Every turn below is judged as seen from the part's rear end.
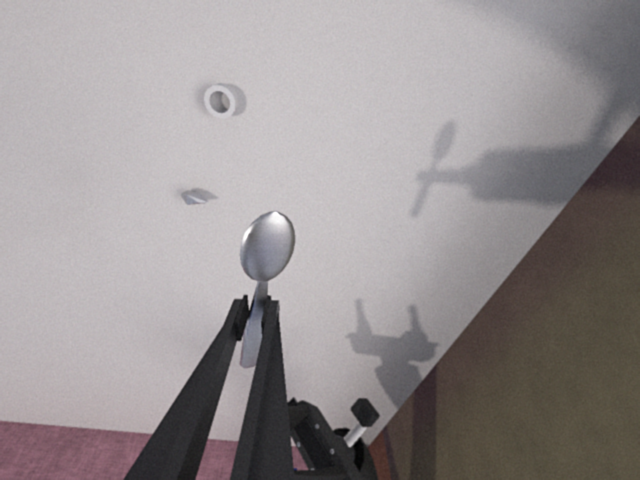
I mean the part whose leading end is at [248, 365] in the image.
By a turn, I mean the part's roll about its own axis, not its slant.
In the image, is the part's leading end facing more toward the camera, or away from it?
Away
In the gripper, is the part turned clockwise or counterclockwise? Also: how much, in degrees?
Counterclockwise, 23°
